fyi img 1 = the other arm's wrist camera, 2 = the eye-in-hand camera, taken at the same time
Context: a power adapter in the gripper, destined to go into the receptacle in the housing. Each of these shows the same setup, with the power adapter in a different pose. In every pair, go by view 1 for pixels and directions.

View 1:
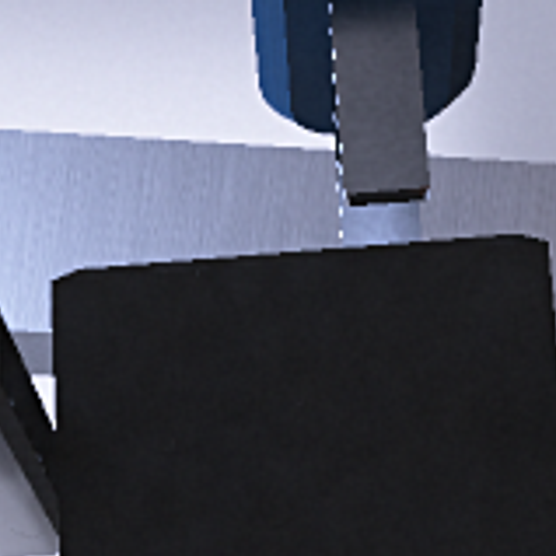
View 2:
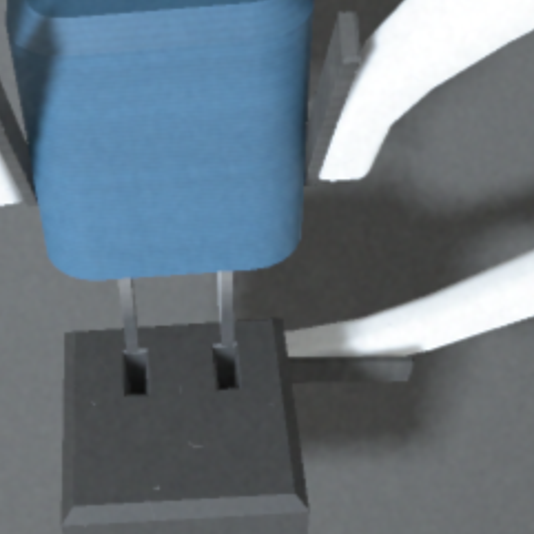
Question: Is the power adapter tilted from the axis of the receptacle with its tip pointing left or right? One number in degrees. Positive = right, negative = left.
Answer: 0
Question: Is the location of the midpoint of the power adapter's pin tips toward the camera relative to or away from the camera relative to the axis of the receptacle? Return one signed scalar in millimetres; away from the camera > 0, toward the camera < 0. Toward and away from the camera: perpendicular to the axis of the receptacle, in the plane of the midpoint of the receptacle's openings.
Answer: 0.0
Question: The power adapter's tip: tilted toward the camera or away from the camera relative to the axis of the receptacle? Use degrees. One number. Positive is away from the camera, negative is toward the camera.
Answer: 0
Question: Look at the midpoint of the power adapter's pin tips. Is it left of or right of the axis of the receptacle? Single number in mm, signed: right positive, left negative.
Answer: 0.0
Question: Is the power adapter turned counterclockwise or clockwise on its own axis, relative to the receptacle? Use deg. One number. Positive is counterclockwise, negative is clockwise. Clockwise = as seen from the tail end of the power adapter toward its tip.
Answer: 0
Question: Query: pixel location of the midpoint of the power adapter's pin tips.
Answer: (386, 246)
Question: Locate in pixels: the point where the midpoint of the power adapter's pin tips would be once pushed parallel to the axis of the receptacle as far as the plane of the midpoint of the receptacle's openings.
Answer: (393, 336)

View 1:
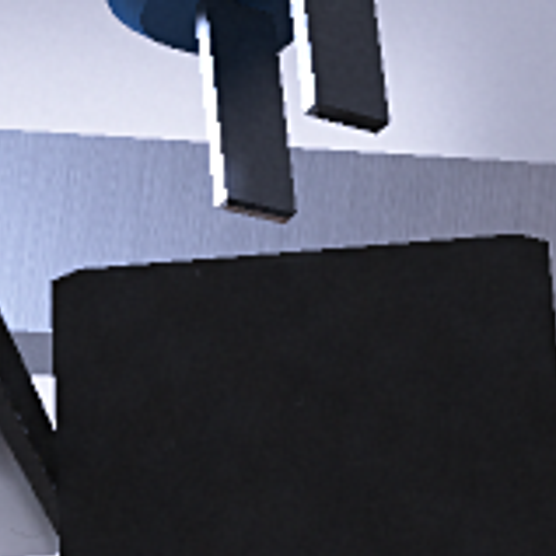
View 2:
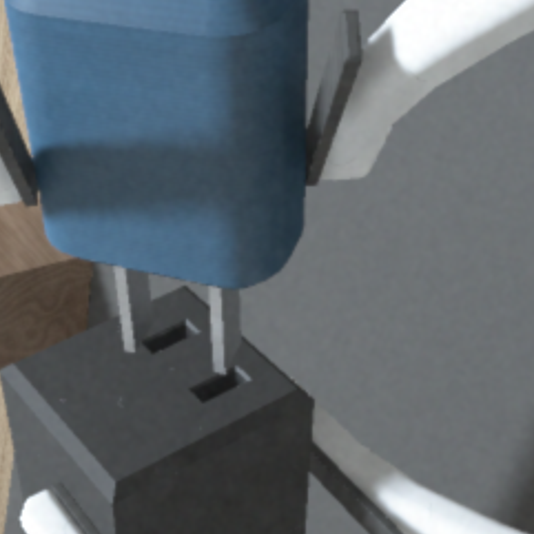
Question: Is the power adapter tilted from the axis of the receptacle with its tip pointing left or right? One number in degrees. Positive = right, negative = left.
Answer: 2
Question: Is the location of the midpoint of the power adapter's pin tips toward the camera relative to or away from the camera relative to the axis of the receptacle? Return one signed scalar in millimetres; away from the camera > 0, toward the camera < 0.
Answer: -6.9
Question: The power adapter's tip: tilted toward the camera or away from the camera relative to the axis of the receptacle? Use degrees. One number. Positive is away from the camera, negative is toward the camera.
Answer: 0
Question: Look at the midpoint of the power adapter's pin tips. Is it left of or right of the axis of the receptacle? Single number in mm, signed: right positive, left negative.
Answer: -5.9
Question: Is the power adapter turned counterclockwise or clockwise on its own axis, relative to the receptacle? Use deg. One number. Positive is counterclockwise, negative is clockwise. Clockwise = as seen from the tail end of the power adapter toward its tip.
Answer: 34
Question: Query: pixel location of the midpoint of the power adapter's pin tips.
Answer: (300, 170)
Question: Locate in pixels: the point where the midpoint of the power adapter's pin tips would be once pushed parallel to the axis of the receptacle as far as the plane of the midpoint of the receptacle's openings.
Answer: (309, 299)

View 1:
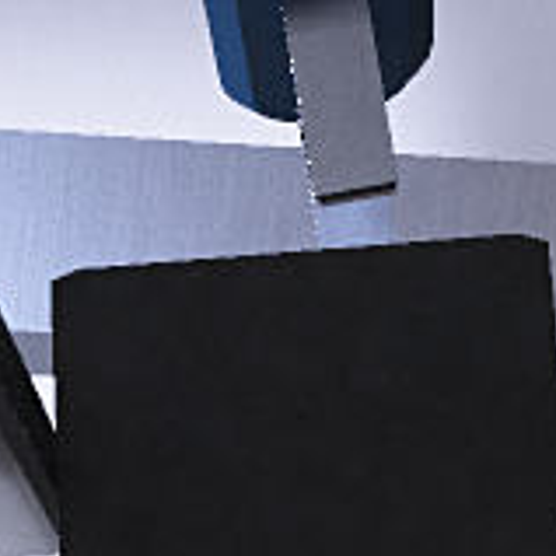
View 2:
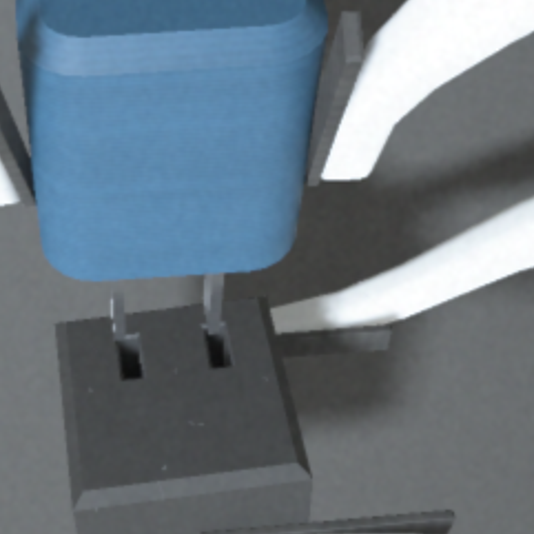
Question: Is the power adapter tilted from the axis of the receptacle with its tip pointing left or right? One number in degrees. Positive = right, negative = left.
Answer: 5
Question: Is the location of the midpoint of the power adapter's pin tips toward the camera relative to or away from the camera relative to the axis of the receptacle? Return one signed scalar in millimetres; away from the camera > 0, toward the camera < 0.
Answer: 1.1
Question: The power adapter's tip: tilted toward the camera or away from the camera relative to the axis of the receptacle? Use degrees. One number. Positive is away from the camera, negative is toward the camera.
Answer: 3
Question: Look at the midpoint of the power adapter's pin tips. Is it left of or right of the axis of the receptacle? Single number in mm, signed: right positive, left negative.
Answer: -1.9
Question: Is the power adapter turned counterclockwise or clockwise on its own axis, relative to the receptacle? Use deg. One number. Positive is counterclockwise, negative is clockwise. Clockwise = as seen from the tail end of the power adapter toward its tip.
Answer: -2
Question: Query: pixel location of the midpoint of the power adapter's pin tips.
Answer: (361, 238)
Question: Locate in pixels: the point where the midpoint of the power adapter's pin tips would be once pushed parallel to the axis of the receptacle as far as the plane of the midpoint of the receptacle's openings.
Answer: (369, 345)

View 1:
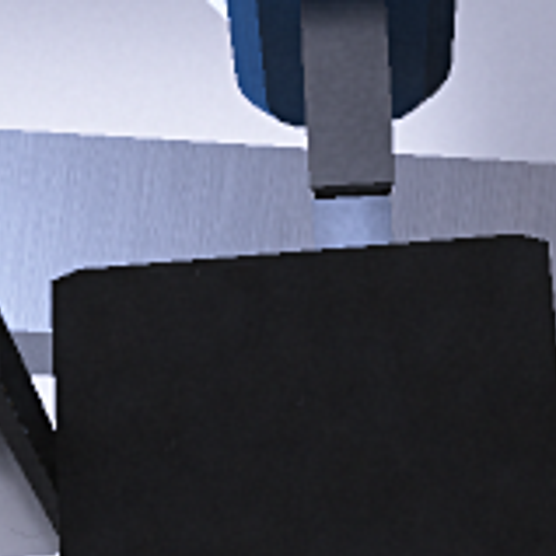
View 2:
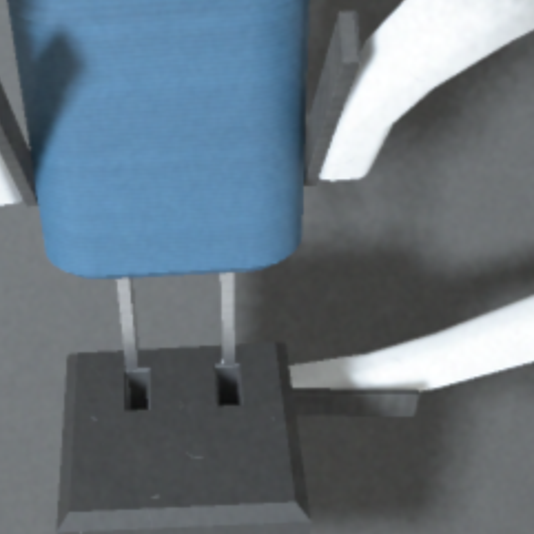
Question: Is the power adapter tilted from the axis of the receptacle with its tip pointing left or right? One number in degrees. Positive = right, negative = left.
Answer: -1
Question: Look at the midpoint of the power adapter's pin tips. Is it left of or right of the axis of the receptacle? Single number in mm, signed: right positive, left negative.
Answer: -2.4
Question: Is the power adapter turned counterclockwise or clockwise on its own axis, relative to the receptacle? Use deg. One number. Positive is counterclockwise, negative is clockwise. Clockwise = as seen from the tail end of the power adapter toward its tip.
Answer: -1
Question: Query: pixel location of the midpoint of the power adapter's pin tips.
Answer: (354, 240)
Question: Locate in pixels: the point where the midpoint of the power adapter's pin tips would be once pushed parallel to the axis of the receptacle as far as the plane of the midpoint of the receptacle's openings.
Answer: (361, 339)
